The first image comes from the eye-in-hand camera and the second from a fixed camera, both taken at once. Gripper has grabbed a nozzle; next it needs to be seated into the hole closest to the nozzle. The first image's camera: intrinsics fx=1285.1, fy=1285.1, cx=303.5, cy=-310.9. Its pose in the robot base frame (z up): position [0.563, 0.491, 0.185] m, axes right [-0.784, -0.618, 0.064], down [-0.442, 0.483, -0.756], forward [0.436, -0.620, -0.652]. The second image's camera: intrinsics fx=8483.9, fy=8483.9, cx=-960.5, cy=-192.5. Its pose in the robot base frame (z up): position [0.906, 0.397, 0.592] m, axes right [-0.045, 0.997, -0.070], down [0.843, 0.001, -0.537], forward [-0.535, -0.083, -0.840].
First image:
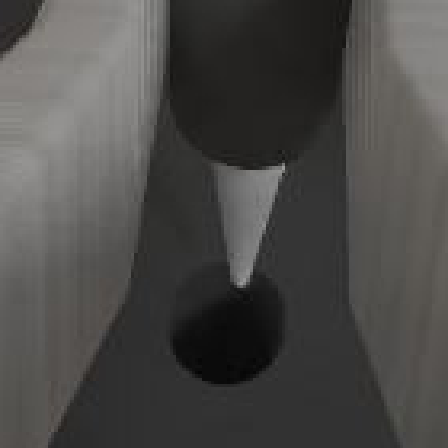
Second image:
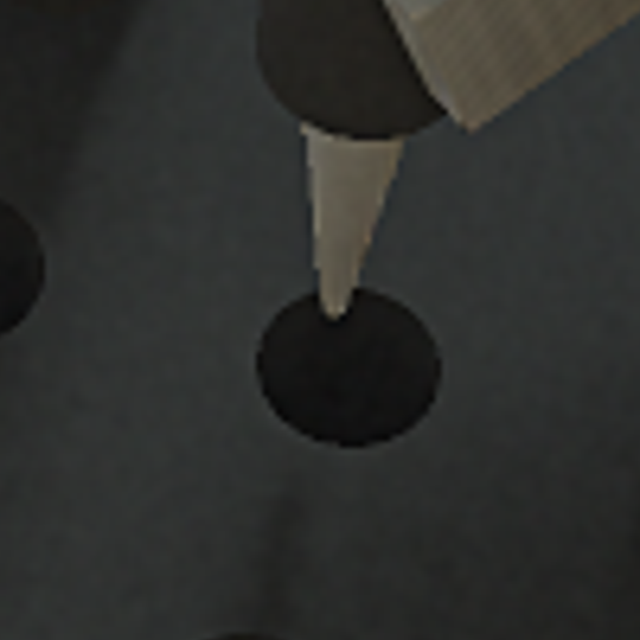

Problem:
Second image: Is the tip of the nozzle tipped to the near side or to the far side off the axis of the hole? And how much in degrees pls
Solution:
0°
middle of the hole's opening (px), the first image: (226, 321)
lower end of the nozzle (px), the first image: (240, 277)
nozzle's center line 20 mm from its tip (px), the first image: (247, 184)
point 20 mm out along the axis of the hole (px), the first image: (231, 235)
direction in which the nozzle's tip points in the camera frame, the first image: [-0.06, 0.76, 0.65]
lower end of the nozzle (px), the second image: (334, 305)
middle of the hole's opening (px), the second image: (348, 366)
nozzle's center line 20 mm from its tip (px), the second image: (351, 167)
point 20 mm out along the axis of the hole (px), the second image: (365, 232)
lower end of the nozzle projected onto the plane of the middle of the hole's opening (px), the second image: (327, 362)
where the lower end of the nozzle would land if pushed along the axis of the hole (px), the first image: (238, 312)
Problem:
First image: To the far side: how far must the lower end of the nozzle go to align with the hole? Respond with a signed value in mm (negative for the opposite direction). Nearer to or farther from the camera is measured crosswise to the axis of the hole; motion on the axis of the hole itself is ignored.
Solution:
-1.0
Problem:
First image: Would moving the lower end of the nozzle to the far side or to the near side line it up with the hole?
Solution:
near side
